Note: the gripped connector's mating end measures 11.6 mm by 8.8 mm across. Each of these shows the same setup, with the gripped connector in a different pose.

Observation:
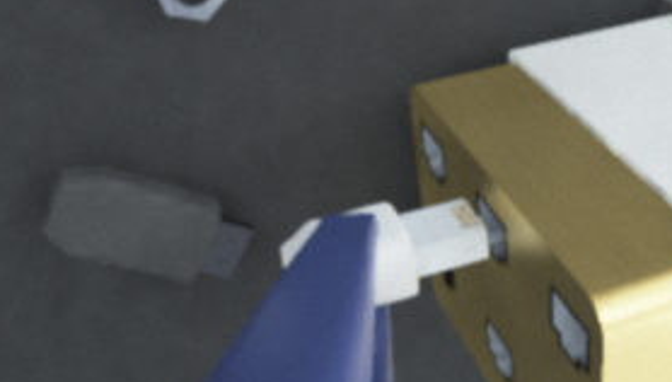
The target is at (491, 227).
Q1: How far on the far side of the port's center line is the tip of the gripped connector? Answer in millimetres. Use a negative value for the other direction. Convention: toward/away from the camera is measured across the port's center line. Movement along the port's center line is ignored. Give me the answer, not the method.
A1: 1.4
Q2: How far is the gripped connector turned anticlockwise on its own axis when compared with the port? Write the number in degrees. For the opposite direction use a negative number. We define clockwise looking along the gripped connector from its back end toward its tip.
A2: 0
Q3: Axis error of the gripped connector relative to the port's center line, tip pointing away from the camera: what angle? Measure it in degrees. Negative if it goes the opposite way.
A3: 0
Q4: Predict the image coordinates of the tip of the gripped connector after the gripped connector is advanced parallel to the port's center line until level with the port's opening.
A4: (488, 224)

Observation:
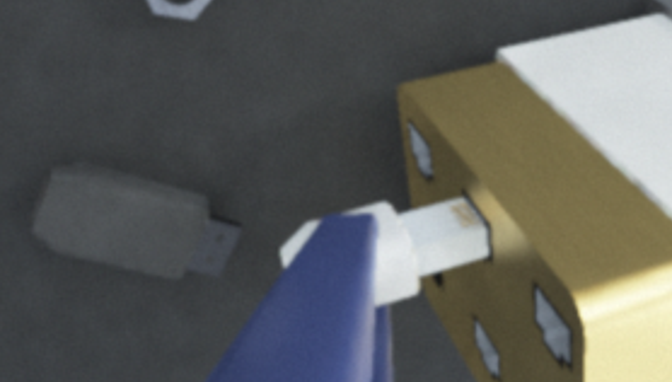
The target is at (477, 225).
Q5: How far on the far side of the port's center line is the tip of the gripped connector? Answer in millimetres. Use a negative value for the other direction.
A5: 0.0
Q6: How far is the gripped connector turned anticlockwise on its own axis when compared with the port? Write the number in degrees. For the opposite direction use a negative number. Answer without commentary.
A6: 0
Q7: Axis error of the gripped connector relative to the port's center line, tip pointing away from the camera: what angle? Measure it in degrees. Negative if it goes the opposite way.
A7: 0
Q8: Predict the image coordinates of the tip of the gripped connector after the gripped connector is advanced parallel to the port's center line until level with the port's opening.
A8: (477, 225)

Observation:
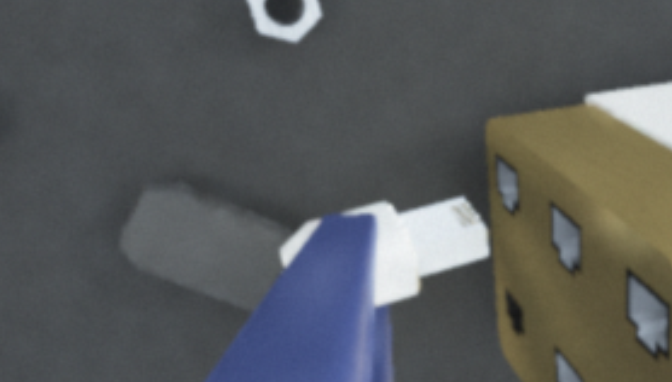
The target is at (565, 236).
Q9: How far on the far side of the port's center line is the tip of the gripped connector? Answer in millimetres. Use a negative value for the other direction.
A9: 10.5
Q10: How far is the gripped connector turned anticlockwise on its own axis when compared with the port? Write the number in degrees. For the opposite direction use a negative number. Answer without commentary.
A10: -11
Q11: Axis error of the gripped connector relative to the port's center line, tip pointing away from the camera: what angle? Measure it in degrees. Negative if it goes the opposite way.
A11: 1
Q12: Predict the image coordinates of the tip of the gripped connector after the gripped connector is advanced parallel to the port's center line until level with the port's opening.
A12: (542, 213)

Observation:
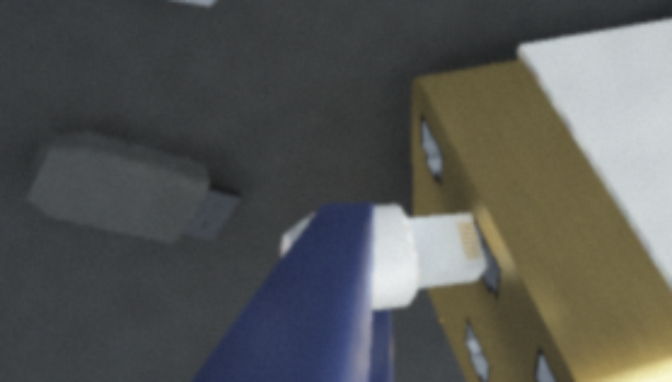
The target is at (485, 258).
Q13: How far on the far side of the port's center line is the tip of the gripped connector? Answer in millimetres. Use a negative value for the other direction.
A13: 2.4
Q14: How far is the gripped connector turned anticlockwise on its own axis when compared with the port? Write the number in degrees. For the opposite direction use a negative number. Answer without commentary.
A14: -18
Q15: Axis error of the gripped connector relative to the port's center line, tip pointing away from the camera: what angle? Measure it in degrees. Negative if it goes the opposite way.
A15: 8
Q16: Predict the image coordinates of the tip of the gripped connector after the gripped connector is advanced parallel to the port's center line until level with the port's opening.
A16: (479, 245)

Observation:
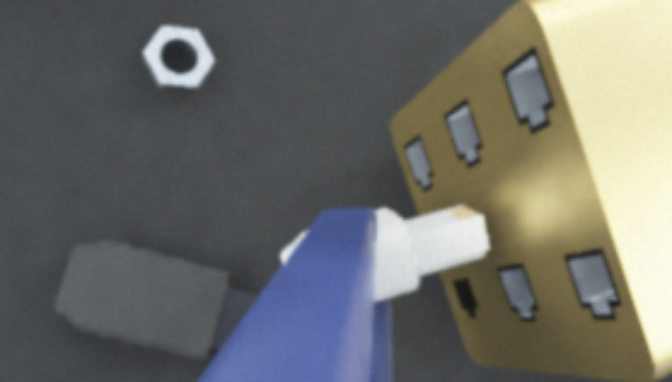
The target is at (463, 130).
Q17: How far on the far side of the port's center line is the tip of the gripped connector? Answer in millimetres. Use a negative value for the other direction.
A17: -0.2
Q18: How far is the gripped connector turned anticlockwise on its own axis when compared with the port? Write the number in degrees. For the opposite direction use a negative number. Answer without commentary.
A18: -16
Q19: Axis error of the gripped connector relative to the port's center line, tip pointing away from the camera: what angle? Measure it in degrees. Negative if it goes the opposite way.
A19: -4
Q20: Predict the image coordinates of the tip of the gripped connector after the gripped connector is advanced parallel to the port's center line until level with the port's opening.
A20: (492, 220)

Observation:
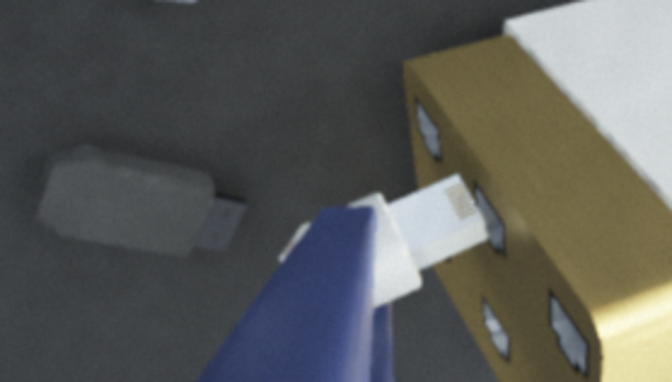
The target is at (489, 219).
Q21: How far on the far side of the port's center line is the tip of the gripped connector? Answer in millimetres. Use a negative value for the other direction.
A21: -2.5
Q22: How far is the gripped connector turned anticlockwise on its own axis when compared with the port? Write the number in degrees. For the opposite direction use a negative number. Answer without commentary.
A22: -13
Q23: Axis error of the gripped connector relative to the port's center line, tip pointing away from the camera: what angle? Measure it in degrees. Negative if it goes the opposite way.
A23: -7
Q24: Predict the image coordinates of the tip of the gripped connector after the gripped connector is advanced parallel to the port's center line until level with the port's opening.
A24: (488, 201)

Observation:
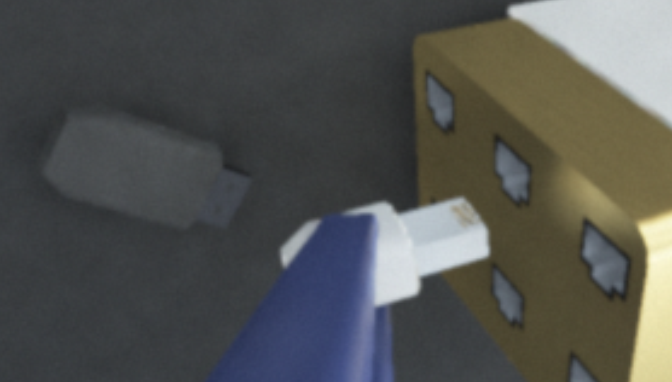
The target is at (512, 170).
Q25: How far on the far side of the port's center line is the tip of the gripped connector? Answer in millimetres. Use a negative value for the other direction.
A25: -0.8
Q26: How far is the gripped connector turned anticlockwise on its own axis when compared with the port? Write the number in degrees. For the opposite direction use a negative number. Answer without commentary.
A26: 2
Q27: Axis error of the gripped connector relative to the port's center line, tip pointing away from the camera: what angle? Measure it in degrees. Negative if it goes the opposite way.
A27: -6
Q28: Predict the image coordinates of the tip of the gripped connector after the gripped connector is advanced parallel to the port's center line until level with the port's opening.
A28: (525, 211)

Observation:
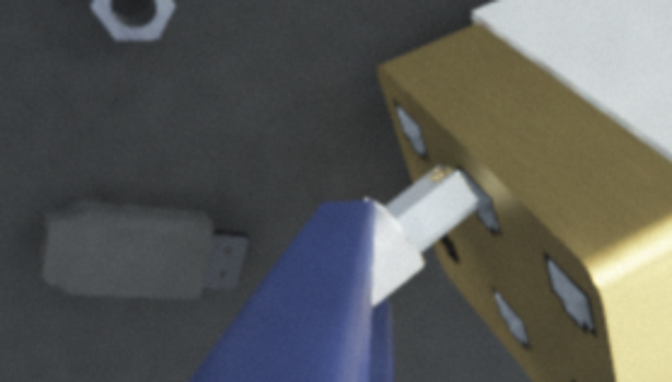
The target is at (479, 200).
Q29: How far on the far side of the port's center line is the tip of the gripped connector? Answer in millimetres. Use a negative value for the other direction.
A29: 2.0
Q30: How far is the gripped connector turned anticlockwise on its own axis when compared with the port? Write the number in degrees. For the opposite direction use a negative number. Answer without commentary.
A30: 22
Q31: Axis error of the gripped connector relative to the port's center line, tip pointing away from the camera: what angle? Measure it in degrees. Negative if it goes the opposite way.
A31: -3
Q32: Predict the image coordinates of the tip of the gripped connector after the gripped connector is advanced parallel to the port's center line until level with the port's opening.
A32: (466, 178)
